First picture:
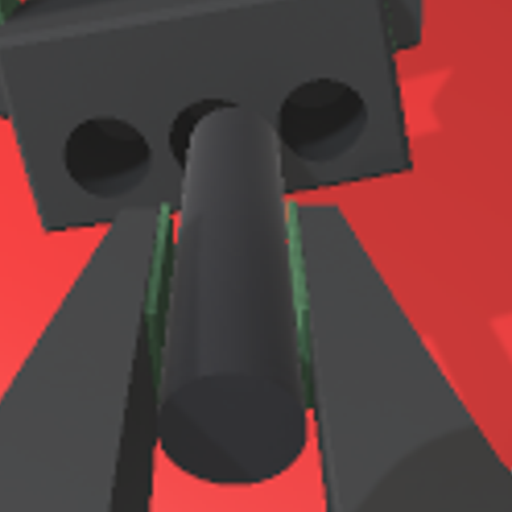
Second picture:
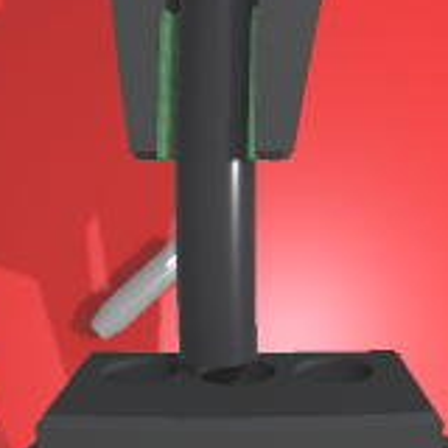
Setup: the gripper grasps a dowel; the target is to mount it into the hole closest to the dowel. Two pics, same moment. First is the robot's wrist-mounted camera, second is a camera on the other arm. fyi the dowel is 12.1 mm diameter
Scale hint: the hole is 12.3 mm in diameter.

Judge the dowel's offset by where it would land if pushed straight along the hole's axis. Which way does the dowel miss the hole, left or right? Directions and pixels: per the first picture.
right
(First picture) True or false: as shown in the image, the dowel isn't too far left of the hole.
True
